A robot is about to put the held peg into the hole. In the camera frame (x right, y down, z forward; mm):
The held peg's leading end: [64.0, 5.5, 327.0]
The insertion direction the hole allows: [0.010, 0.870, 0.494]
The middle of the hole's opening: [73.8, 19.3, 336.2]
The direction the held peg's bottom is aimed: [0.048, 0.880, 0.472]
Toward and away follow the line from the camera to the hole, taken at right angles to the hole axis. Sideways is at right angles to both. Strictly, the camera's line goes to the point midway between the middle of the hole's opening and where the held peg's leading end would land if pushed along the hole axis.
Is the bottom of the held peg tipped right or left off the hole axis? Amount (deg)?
2° right
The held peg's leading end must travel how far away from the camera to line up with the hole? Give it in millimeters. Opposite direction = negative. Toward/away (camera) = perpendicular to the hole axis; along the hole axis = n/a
3.4
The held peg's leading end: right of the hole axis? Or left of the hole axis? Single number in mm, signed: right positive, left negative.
-9.2
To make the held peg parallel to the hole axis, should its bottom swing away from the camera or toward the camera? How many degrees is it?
1° away
